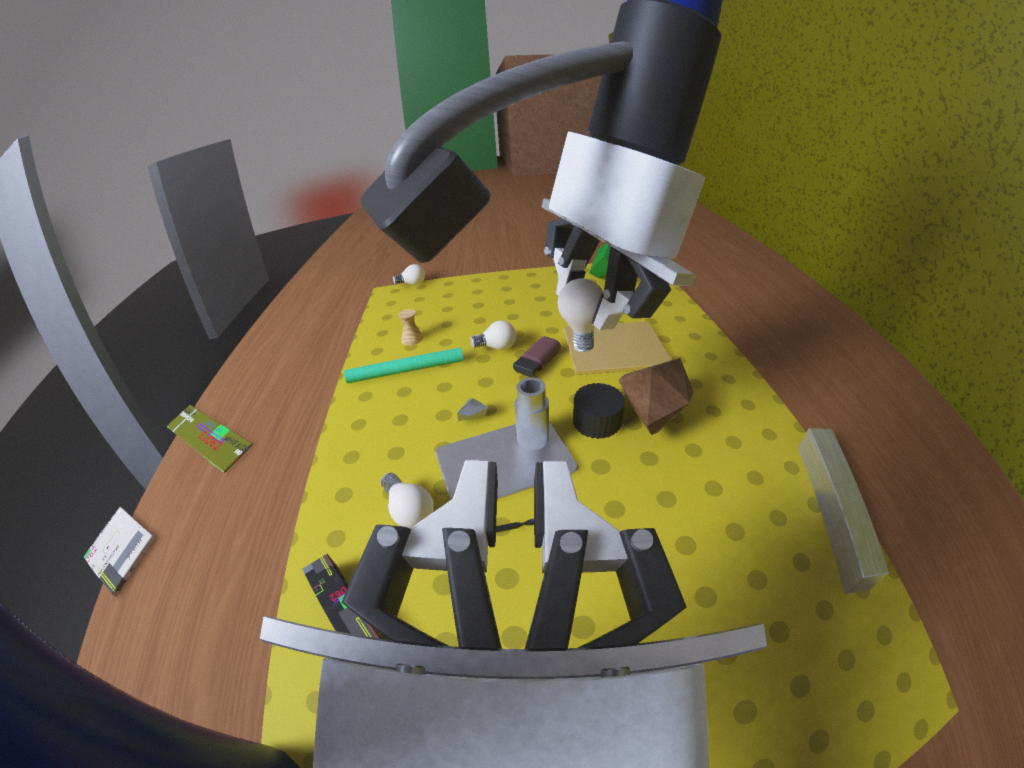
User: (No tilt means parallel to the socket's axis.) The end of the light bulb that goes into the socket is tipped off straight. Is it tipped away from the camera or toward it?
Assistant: toward

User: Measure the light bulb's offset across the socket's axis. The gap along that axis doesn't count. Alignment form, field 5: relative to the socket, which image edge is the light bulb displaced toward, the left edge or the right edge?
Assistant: Right edge

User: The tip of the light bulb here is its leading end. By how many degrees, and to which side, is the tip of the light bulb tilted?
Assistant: 4° to the right
